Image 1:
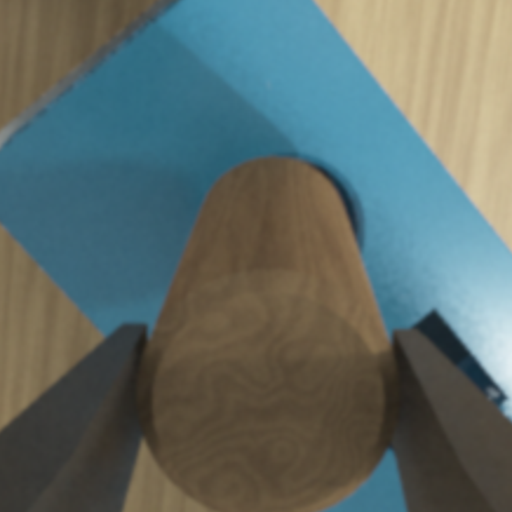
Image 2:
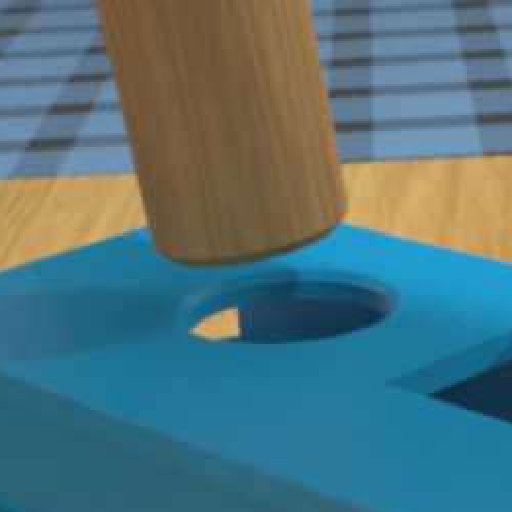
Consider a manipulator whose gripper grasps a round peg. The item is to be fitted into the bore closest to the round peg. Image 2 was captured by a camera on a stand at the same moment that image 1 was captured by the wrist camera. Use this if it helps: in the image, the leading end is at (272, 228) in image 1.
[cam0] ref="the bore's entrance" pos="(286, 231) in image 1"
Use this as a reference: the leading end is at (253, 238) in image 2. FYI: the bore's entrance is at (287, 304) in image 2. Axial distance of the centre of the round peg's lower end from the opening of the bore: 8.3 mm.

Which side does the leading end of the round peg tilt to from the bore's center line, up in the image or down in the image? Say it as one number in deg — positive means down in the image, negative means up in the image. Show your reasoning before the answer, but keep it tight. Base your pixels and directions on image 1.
Leading end at (272, 228)
50 mm back along its center line: (270, 309)
If it were straight, that would be at (320, 318)
The difference has a component of 10.1 px up in the image
At about 7.72 px/mm, that's 10.1 / 7.72 = 1.3 mm
Its back end leans asin(1.3 / 50) = 1° that way, so its leading end points down in the image
Final answer: 1

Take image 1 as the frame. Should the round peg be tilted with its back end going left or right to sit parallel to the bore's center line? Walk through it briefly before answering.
Leading end at (272, 228)
50 mm back along its center line: (270, 309)
If it were straight, that would be at (320, 318)
The difference has a component of 49.7 px left
At about 7.95 px/mm, that's 49.7 / 7.95 = 6.3 mm
Its back end leans asin(6.3 / 50) = 7° that way, so its leading end points right
Final answer: Right

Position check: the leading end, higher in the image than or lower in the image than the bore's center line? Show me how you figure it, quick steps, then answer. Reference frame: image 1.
Leading end at (272, 228), bore at (286, 231)
Gap along the axis ≈ 8.3 mm
Pushed straight in, it lands at (267, 217)
Its miss has a component of 14.4 px up in the image
Scale that way ≈ 5.44 px/mm
Offset = 14.4 / 5.44 = 2.6 mm
Final answer: Higher

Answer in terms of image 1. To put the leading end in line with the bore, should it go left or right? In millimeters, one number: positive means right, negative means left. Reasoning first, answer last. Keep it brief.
Leading end at (272, 228), bore at (286, 231)
Gap along the axis ≈ 8.3 mm
Pushed straight in, it lands at (267, 217)
Its miss has a component of 19.6 px left
Scale that way ≈ 5.53 px/mm
Offset = 19.6 / 5.53 = 3.5 mm
Final answer: 3.5
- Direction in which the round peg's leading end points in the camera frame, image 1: [-0.01, -0.14, 0.99]
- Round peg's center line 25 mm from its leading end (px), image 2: (212, 43)
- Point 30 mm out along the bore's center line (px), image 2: (269, 70)
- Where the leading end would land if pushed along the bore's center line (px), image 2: (258, 300)
